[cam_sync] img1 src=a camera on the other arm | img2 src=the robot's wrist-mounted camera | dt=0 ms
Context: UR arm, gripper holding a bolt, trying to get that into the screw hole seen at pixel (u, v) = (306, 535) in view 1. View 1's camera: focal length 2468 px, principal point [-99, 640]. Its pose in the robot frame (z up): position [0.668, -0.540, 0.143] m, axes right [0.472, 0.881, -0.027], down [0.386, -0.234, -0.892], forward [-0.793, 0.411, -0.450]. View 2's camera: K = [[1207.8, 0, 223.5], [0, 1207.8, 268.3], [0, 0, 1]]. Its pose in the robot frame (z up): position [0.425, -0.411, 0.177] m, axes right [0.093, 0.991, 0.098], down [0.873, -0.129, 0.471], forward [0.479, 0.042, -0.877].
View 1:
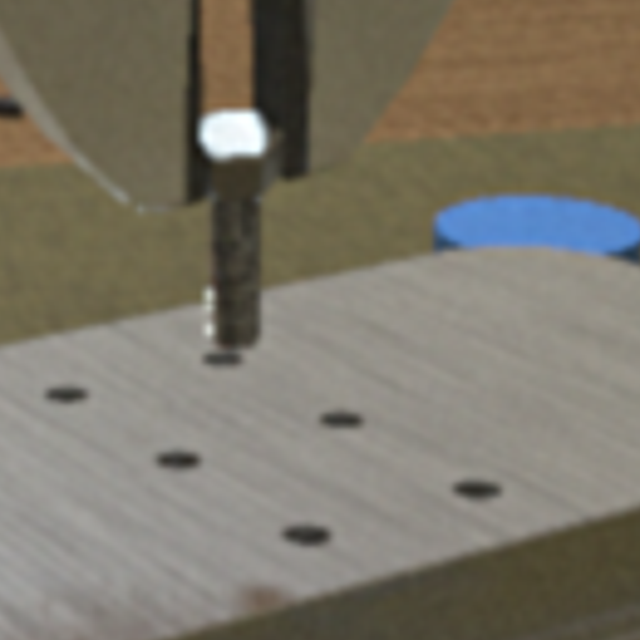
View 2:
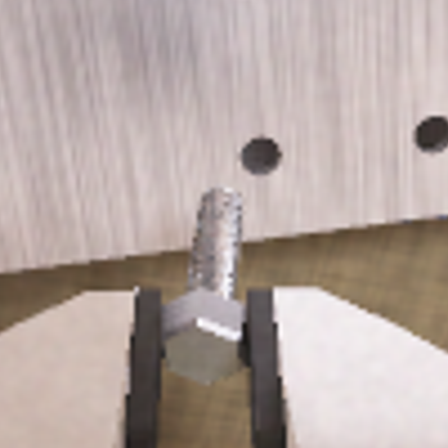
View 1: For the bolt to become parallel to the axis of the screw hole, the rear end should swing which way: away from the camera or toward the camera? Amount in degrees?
Away, 16°
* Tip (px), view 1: [235, 337]
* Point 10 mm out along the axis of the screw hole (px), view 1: [311, 443]
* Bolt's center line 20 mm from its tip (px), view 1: [233, 162]
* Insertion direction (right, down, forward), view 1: [0.03, 0.89, 0.45]
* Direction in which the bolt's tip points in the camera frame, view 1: [0.10, 0.73, 0.68]
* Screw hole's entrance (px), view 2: [260, 156]
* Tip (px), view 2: [222, 203]
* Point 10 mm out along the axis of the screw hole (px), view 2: [271, 189]
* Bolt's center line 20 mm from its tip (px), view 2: [205, 333]
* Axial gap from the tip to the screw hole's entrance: 21.1 mm
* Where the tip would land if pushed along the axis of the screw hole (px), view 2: [205, 131]
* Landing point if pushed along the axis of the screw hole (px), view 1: [228, 534]
